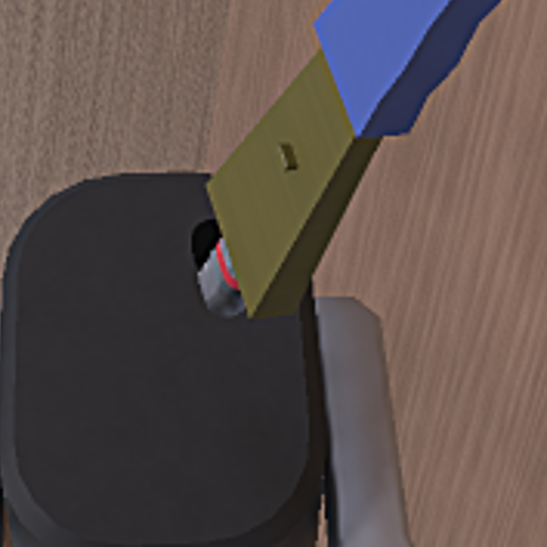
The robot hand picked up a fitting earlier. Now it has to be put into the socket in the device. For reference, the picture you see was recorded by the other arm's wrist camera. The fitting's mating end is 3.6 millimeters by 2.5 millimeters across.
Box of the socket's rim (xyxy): [191, 219, 237, 273]
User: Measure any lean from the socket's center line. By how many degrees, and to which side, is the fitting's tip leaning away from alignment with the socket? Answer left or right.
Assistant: 19 degrees, left
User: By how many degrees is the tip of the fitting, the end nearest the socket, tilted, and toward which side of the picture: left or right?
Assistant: 19° to the left
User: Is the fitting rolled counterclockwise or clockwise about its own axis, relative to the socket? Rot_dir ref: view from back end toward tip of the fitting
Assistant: Counterclockwise
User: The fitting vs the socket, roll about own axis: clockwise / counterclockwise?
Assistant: Counterclockwise
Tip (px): (220, 291)
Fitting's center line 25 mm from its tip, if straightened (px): (222, 55)
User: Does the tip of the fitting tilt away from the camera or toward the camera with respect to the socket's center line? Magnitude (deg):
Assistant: Toward, 3 deg
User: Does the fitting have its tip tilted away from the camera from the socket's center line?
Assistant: No
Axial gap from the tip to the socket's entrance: 7 mm
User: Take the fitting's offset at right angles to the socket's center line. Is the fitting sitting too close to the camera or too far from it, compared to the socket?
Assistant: Too close
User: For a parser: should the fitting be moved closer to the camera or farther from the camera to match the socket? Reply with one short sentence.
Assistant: It should be moved farther from the camera.
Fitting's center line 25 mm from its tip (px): (375, 54)
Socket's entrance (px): (214, 246)
